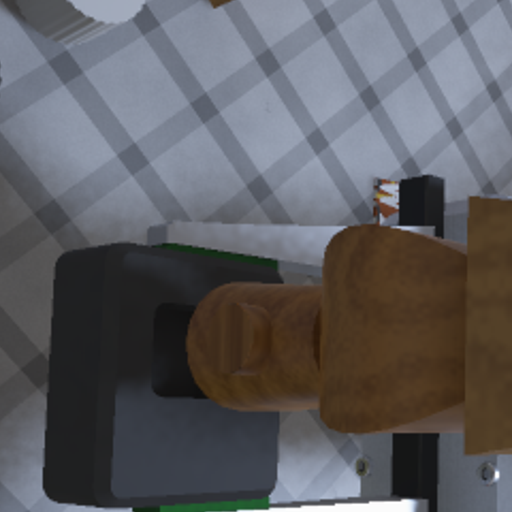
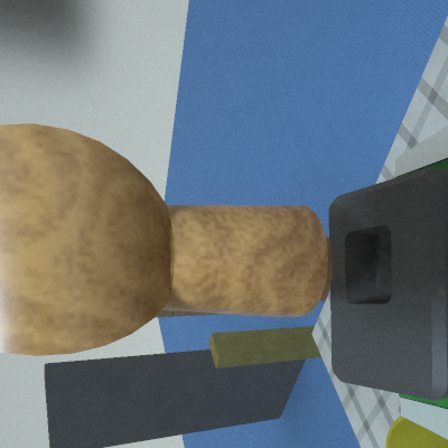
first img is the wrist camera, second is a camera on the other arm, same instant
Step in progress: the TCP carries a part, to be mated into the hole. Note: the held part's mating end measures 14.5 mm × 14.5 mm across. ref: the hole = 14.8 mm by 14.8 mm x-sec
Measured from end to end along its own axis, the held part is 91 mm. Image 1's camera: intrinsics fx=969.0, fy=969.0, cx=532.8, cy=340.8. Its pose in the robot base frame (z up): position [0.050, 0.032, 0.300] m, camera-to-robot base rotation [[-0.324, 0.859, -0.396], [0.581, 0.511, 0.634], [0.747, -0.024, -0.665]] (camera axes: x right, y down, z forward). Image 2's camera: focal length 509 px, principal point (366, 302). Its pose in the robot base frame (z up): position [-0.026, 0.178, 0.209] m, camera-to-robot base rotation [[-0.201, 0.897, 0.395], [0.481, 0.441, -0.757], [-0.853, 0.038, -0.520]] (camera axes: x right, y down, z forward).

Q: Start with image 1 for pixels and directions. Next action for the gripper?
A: It's lined up and straight, so guide it straight in.
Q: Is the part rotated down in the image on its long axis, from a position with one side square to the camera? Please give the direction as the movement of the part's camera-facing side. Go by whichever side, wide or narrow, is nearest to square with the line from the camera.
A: No
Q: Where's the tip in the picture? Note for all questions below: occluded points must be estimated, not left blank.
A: (234, 350)
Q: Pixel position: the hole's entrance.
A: (194, 351)
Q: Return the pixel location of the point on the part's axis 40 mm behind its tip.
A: (430, 340)
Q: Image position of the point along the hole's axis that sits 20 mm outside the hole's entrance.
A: (277, 348)
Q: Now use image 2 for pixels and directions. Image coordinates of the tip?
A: (322, 264)
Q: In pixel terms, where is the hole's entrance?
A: (366, 266)
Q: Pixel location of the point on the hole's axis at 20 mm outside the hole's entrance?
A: (274, 263)
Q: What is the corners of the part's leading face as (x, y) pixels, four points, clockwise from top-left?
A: (313, 249), (332, 245), (332, 281), (314, 282)
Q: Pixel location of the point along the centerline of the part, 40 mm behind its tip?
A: (74, 256)
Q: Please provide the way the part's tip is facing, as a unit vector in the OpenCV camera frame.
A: [0.79, -0.02, 0.61]
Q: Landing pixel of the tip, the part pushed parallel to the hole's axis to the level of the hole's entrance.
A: (366, 266)
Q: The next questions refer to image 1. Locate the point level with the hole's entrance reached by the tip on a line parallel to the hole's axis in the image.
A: (193, 351)
